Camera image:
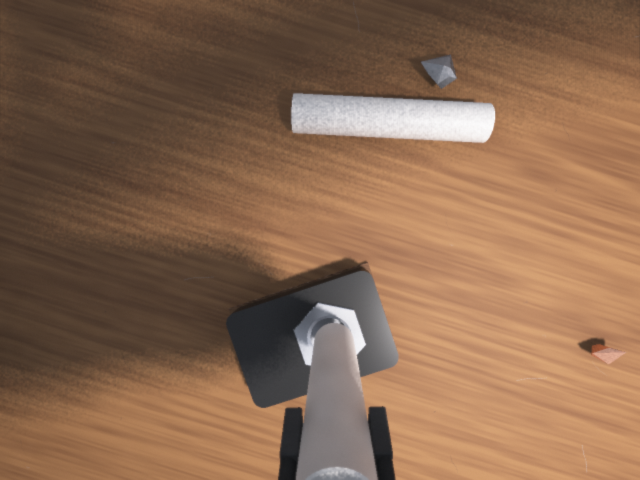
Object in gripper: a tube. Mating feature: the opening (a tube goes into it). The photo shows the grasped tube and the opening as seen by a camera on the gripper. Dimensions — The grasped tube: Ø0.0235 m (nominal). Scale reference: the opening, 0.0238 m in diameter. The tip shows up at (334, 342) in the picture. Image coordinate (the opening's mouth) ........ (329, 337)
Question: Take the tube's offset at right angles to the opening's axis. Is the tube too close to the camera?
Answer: Yes.
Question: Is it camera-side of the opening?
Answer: Yes.
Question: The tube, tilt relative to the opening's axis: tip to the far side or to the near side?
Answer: near side
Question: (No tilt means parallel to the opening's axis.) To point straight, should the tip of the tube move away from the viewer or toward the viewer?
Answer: away
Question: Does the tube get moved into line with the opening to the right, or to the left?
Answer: left
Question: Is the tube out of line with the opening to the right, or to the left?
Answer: right
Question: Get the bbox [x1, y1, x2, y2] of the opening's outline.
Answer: [310, 318, 348, 356]
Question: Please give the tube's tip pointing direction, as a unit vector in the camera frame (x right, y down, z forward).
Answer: [0.01, -0.10, 0.99]
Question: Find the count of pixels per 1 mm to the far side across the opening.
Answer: 1.6
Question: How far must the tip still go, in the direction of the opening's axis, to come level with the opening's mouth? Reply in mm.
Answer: 12 mm
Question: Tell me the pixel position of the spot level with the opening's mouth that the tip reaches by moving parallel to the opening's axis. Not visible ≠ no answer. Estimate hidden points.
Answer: (334, 336)
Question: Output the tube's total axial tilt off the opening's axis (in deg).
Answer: 3 deg
